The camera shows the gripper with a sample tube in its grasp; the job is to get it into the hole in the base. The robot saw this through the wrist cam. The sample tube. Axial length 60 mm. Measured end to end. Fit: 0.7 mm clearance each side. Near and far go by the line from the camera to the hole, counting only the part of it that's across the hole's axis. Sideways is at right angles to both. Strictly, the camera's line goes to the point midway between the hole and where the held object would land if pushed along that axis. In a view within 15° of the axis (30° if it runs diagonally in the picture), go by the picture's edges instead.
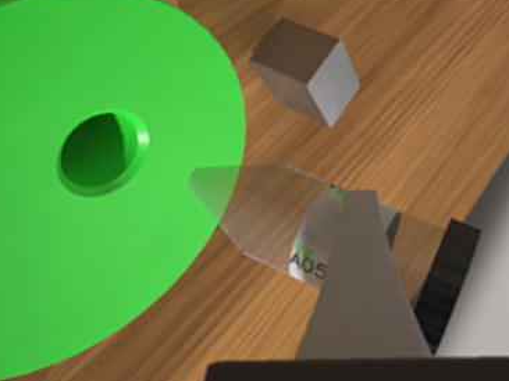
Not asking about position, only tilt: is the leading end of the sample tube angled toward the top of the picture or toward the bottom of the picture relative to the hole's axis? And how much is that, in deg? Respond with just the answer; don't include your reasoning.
7 degrees down

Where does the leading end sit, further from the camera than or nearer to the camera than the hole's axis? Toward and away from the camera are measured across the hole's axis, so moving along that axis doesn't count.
Nearer

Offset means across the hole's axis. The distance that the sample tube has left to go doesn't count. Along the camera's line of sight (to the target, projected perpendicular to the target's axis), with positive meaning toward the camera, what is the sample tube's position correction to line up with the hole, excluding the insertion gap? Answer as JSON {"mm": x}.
{"mm": -10.0}

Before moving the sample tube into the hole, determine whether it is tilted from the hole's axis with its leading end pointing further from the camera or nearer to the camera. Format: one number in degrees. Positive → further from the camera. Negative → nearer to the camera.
-9

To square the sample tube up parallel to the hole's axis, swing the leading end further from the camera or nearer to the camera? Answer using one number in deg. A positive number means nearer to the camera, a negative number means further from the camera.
-9
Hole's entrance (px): [106, 153]
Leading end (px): [195, 178]
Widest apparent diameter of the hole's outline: 86 px
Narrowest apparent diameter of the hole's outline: 65 px
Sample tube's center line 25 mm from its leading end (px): [295, 221]
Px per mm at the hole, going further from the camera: 3.1
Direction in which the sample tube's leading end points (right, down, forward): [-0.90, -0.35, 0.25]
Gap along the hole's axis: 37.4 mm
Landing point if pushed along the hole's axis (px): [95, 115]
